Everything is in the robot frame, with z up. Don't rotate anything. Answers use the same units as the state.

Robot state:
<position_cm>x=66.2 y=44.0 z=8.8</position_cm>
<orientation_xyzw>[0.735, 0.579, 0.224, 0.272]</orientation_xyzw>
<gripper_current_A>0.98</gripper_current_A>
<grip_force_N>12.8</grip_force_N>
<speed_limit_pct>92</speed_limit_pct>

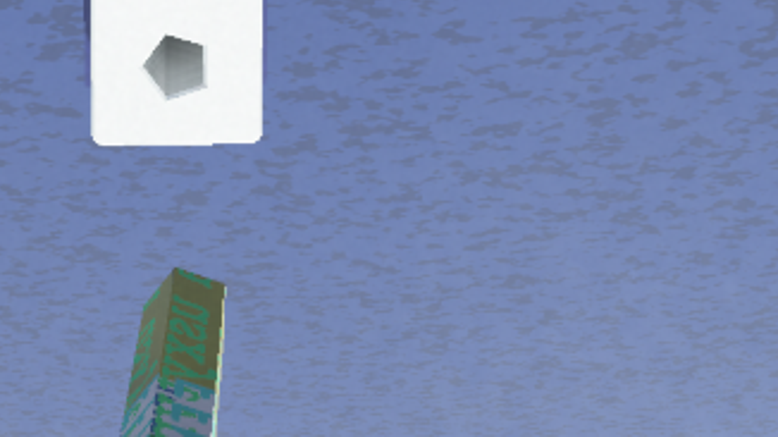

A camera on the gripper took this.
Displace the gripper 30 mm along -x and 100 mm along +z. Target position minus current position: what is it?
x=-3.0 y=0.0 z=10.0
